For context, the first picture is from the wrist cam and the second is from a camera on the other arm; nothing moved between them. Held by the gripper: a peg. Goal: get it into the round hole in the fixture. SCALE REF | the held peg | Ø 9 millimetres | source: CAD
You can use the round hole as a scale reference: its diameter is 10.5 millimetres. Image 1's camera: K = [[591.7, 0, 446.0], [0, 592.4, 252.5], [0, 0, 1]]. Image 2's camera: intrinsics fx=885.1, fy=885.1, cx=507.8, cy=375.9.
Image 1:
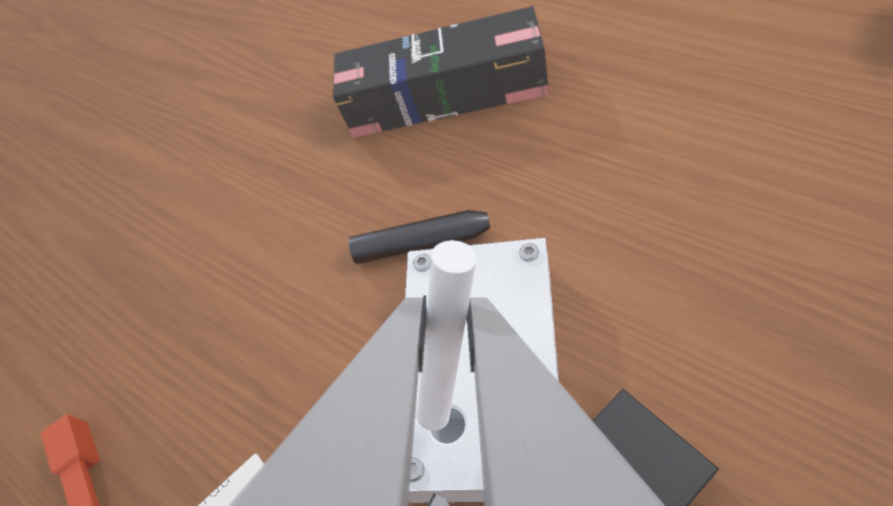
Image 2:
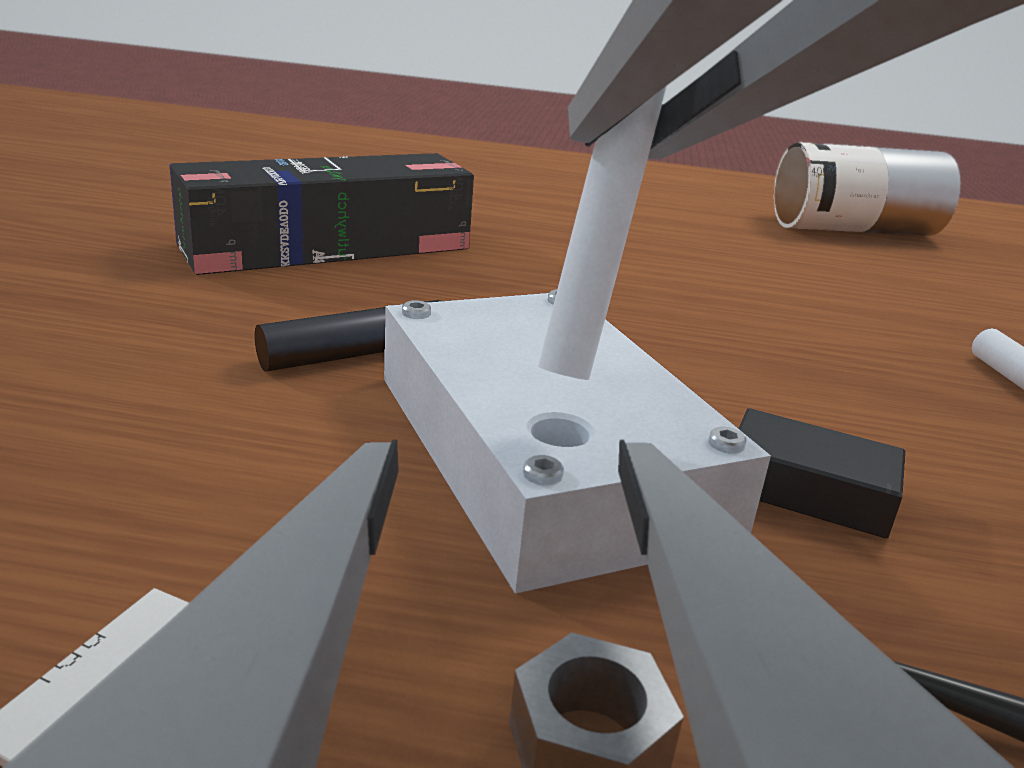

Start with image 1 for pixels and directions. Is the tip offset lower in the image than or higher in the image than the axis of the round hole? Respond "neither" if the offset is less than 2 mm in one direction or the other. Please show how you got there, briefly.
Tip at (432, 415), round hole at (446, 424)
Gap along the axis ≈ 11.8 mm
Pushed straight in, it lands at (442, 427)
Its miss has a component of 2.8 px toward the bottom of the picture
Scale that way ≈ 3.47 px/mm
Offset = 2.8 / 3.47 = 0.8 mm
Answer: neither

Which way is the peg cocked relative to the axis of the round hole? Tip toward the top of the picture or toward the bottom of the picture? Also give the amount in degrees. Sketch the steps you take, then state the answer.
Tip at (432, 415)
50 mm back along its center line: (449, 293)
If it were straight, that would be at (375, 344)
The difference has a component of 52.0 px toward the top of the picture
At about 4.36 px/mm, that's 52.0 / 4.36 = 11.9 mm
Its back end leans asin(11.9 / 50) = 14° that way, so its tip points toward the bottom of the picture
Answer: Down, 14°

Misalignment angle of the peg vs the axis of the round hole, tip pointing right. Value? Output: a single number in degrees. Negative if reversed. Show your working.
Tip at (432, 415)
50 mm back along its center line: (449, 293)
If it were straight, that would be at (375, 344)
The difference has a component of 67.4 px right
At about 4.67 px/mm, that's 67.4 / 4.67 = 14.4 mm
Its back end leans asin(14.4 / 50) = 17° that way, so its tip points left
Answer: -17
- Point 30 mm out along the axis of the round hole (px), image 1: (421, 390)
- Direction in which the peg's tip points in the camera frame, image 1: [-0.09, 0.71, 0.70]
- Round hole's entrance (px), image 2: (560, 429)
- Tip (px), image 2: (563, 372)
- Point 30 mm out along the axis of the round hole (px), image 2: (581, 269)
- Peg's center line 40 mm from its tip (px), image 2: (624, 139)
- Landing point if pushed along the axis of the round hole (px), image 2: (556, 432)
